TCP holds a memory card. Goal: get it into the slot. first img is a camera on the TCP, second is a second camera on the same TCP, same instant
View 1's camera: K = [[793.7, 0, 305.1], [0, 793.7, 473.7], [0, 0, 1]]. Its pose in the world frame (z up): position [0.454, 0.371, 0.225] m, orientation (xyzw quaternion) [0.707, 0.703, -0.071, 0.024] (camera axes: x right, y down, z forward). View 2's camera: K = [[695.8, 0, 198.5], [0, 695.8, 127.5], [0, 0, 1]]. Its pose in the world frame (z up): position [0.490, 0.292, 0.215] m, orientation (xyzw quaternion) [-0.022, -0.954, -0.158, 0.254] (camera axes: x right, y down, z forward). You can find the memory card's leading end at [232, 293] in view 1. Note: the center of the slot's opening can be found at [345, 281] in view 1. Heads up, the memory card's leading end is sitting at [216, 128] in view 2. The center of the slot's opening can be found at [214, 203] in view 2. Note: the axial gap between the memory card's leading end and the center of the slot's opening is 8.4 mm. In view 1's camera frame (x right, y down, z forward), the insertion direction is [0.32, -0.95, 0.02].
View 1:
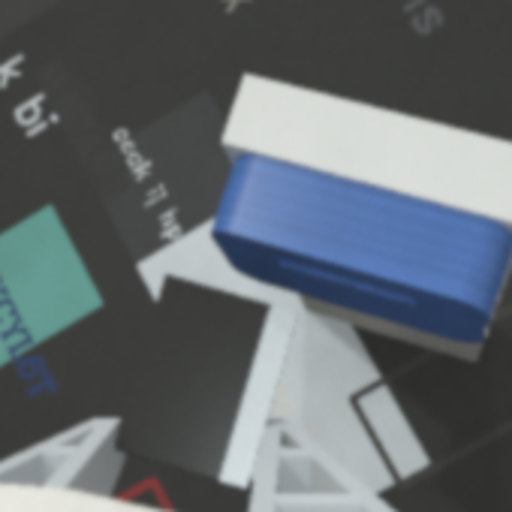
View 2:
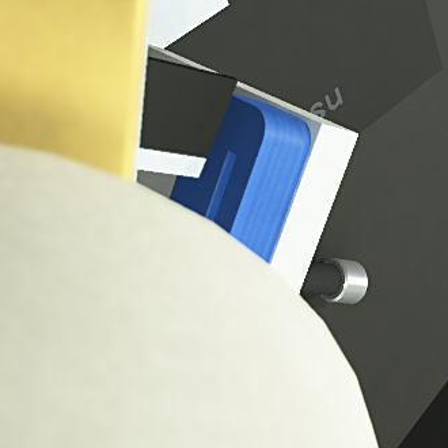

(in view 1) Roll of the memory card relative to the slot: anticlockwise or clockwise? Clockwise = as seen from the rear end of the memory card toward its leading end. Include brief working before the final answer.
Across its leading end, its midline runs from [166, 274] to [298, 313]
Matched to the slot, that would run from [168, 277] to [297, 310]
So it's rolled about 9° clockwise
Final answer: clockwise

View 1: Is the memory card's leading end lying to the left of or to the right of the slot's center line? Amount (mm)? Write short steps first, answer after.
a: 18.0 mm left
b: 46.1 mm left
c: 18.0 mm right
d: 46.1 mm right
Leading end at [232, 293], slot at [345, 281]
Gap along the axis ≈ 8.4 mm
Pushed straight in, it lands at [247, 248]
Its miss has a component of 103.3 px to the left
Scale that way ≈ 5.74 px/mm
Offset = 103.3 / 5.74 = 18.0 mm
Final answer: a

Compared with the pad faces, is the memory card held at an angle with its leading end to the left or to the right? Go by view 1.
right

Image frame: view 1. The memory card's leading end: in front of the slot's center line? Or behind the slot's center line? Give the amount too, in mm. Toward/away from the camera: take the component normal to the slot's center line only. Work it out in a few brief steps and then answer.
View 1: leading end at [232, 293], slot at [345, 281]
View 2: leading end at [216, 128], slot at [214, 203]
Let g be the gap along the axis, d the offset away from view 1's camera, and s the offset to the right in view 1
s ≈ -18.0 mm
In view 1 it looks 8.3 mm out along the axis: 0.97 g + 0.26 d + 0.02 s = 8.3
In view 2 it looks -16.4 mm across the axis (down is positive): -0.51 d + 0.86 s = -16.4
Solving: g = 8.4 mm, d = 1.8 mm
Final answer: 1.8 mm behind
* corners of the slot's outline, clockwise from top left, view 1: [278, 259], [413, 299], [413, 303], [281, 264]
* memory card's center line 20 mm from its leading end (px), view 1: [199, 403]
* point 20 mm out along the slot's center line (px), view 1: [308, 389]
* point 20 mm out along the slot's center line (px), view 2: [141, 191]
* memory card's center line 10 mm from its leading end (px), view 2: [178, 121]
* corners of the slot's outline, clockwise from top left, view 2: [228, 152], [235, 156], [200, 254], [194, 249]
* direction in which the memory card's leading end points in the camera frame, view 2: [0.82, 0.15, 0.55]
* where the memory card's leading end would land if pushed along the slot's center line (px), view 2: [245, 135]
